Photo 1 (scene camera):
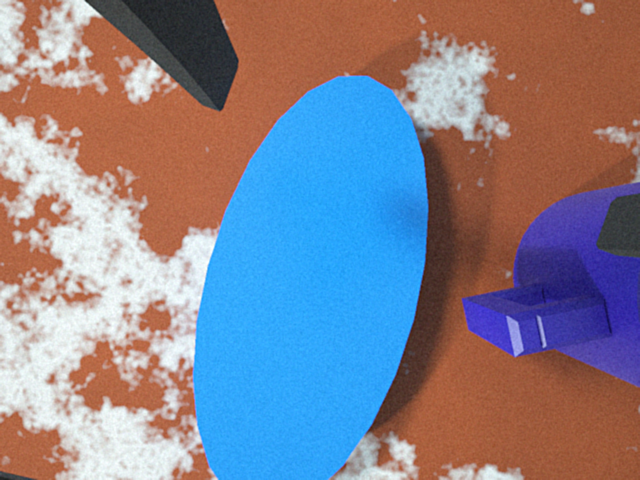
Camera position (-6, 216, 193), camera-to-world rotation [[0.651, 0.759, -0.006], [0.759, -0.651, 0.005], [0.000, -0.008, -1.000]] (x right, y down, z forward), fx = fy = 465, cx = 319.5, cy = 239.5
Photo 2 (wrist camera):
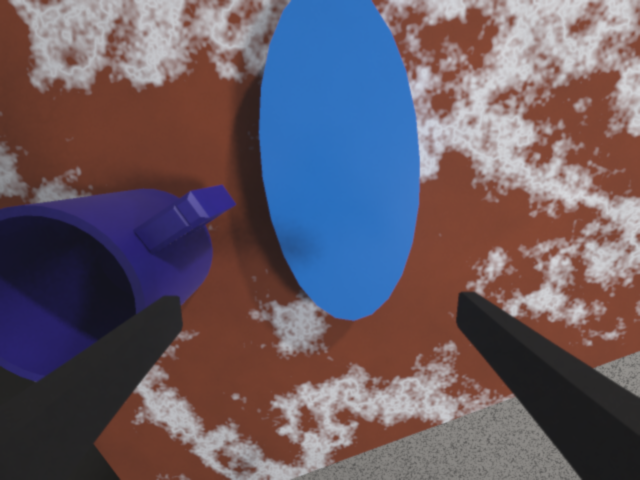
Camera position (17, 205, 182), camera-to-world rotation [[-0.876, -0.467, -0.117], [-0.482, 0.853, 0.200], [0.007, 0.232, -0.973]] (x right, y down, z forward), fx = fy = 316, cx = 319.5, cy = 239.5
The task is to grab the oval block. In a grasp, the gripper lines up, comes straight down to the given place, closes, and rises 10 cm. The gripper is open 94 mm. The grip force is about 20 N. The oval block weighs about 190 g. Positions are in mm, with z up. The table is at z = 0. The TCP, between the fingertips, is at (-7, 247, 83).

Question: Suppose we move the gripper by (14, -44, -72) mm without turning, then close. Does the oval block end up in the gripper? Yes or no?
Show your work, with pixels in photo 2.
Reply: Open fingertips: (247, 171) and (424, 169)
Their height above the table: 11 mm
Way in: clear.
The fingers overlap it by 10 mm from their tips.
Width at the pads: 78 mm
Once gripped, the pads press on it head-on.
Weight: about 190 g
Center of mass: (339, 169), 2 mm horizontally from the middle of where it's gripped
The pads can hold that.
Answer: Yes

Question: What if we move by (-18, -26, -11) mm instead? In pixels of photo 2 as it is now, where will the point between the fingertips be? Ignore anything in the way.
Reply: (397, 258)

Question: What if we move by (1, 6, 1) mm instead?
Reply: (309, 324)

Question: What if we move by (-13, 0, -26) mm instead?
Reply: (345, 294)
